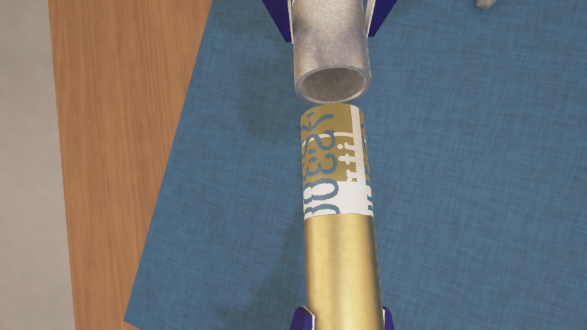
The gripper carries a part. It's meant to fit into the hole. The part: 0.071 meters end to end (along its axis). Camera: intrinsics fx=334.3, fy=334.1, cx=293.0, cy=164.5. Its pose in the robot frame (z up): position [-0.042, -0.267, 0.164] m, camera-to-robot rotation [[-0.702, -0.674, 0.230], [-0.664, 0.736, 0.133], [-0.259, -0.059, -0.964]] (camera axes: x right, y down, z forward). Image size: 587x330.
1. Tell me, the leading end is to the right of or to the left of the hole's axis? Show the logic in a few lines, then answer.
Leading end at (331, 117), hole at (332, 87)
Gap along the axis ≈ 10.0 mm
Pushed straight in, it lands at (329, 91)
Its miss has a component of 3.1 px to the left
Scale that way ≈ 2.93 px/mm
Offset = 3.1 / 2.93 = 1.1 mm
=> Left
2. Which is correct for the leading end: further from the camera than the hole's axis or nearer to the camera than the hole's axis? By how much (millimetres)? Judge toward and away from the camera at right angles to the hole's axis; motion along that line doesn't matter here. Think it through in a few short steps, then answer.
Leading end at (331, 117), hole at (332, 87)
Gap along the axis ≈ 10.0 mm
Pushed straight in, it lands at (329, 91)
Its miss has a component of 3.4 px further from the camera
Scale that way ≈ 1.52 px/mm
Offset = 3.4 / 1.52 = 2.2 mm
=> 2.2 mm further
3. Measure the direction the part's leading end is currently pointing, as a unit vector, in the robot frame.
[0.73, -0.64, -0.24]
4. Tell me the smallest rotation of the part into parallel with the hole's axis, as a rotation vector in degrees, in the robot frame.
[0, 0, 0]
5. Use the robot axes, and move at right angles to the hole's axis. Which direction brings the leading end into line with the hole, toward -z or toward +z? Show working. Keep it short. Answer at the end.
Move to the right ≈ 1.1 mm, along [-0.68, -0.72, -0.13]
Move further from the camera ≈ -2.2 mm, along [-0.09, 0.26, -0.96]
z: 1.1 × -0.13 + -2.2 × -0.96 = 2.0 mm
=> +z
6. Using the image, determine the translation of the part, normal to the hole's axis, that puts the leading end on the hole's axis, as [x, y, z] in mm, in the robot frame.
[-0.5, -1.3, 2.0]
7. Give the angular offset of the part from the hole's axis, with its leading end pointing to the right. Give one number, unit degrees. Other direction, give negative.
0
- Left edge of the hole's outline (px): (301, 90)
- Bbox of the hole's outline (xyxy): [301, 69, 364, 102]
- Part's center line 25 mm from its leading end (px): (336, 189)
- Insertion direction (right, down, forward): [-0.02, -0.95, 0.31]
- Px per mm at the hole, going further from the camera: 1.5
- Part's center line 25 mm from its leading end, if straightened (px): (336, 189)
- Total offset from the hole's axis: 2.5 mm
